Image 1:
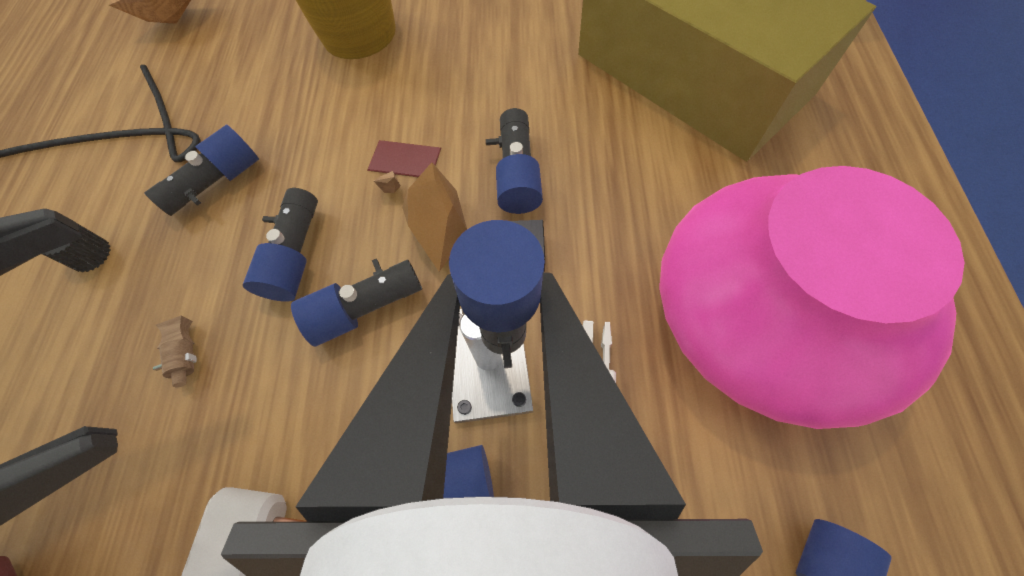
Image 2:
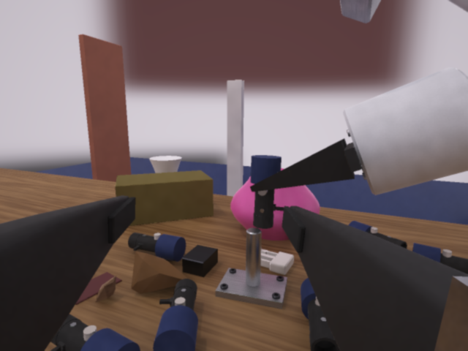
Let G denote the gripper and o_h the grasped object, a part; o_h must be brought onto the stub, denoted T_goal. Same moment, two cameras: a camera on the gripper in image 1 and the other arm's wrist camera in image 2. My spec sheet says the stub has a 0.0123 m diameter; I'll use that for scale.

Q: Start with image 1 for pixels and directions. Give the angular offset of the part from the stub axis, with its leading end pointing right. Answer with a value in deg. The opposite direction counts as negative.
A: -2
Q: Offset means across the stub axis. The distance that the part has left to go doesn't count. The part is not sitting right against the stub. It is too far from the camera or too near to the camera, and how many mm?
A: Too near to the camera, by 7 mm.
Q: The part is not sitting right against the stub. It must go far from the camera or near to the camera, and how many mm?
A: Far from the camera, by 7 mm.
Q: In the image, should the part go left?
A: Yes
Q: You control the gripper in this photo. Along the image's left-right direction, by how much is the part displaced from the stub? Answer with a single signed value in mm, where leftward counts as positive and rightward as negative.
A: -9 mm
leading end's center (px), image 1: (503, 332)
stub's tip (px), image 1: (475, 323)
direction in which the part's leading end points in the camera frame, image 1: [0.01, 0.40, 0.91]
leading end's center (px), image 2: (263, 225)
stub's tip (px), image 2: (254, 230)
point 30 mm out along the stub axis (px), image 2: (254, 194)
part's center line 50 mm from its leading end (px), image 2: (265, 165)
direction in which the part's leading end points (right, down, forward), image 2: [-0.03, 0.99, 0.17]
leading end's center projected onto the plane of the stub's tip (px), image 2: (263, 226)
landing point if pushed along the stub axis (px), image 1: (503, 333)
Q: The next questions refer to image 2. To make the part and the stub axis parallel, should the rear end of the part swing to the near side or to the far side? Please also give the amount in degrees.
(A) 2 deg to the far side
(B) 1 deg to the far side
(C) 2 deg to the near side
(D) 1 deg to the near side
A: C
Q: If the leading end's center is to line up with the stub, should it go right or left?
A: left
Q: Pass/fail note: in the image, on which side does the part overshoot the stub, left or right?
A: Right
